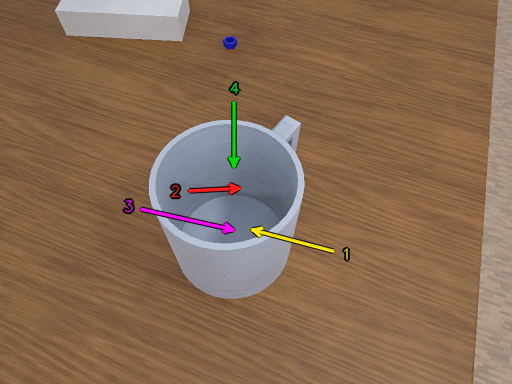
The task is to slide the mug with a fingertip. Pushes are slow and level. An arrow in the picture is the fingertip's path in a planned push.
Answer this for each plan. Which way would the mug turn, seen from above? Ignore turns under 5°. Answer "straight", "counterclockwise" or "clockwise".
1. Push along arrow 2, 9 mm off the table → clockwise
